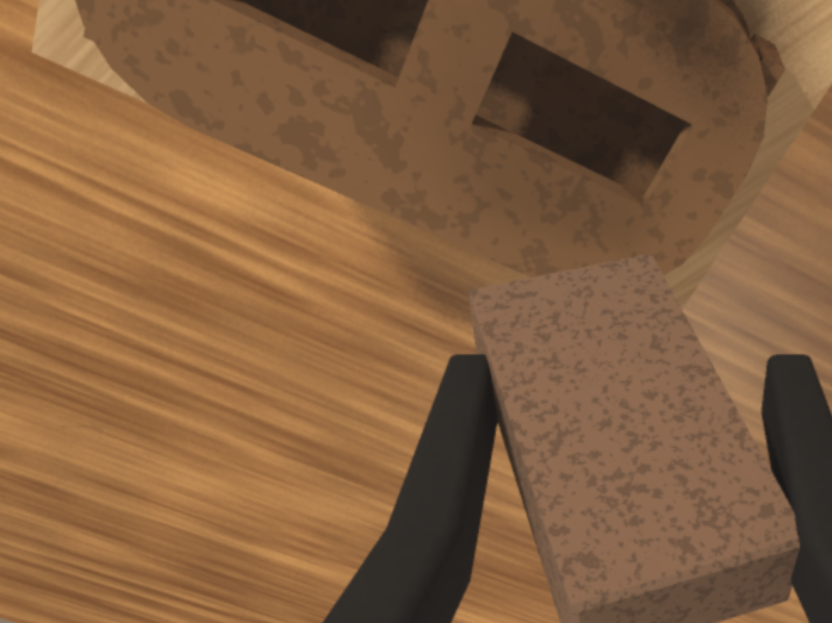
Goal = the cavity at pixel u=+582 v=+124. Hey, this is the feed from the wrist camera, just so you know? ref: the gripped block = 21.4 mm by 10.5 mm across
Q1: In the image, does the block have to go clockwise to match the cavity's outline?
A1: Yes.

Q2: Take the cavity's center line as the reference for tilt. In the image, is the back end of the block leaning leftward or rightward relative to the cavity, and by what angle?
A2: Rightward, 20°

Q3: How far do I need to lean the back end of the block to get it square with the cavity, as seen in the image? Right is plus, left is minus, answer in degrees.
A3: -20°

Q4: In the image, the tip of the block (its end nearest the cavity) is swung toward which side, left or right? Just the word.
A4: left

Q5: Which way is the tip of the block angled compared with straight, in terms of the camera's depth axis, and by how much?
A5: Toward the camera, 8°

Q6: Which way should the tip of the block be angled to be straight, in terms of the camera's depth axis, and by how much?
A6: Away from the camera, 8°

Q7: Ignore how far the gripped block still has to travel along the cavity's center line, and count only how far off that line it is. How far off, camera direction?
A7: 17.4 mm too far from the camera.
